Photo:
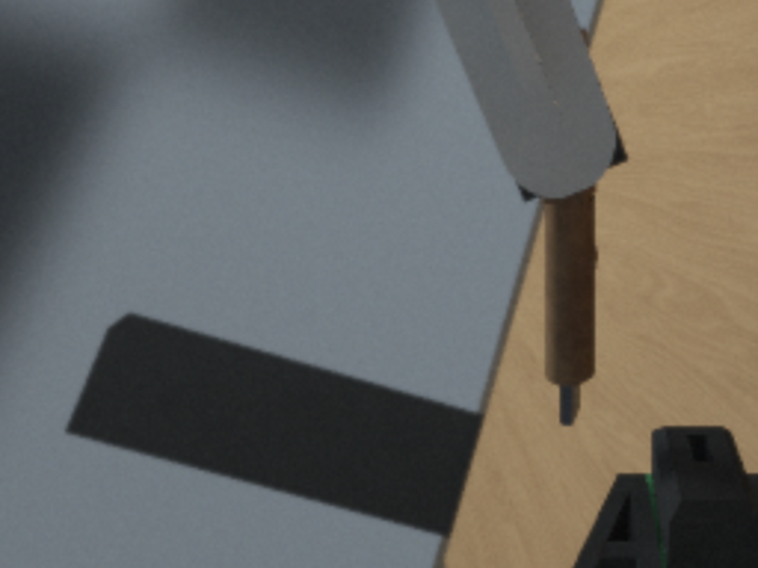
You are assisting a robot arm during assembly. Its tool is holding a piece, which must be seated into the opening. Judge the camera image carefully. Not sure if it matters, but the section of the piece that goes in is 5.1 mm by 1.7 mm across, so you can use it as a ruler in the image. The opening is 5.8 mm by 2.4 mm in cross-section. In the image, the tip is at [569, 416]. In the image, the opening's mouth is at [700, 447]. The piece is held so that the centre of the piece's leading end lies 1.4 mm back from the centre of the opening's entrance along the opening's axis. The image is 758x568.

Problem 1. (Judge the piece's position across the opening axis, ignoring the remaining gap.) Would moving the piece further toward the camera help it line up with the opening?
Yes
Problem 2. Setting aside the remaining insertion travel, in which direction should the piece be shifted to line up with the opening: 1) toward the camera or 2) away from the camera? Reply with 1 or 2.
1
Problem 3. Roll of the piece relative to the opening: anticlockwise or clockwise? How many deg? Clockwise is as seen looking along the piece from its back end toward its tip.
Hard to tell from this view: probably between 35° clockwise and 5° clockwise. A closer look or another angle would help.
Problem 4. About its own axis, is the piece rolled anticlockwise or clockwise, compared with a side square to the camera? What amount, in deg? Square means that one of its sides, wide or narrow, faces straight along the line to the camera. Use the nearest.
Can't tell exactly from this view: somewhere between 20° clockwise and 10° anticlockwise. I'd look again from closer, or from another side.
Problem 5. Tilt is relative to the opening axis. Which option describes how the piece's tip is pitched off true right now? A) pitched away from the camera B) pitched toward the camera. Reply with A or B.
B
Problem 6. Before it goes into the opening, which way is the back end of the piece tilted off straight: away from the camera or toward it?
The back end is tilted 3° away from the camera.
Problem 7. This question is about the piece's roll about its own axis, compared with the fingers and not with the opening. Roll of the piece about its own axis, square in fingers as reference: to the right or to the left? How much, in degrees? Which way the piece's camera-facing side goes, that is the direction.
Can't tell exactly from this view: probably between 36° left and 5° left. A closer look or another angle would help.
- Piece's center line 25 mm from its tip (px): [570, 211]
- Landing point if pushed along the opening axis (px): [570, 428]
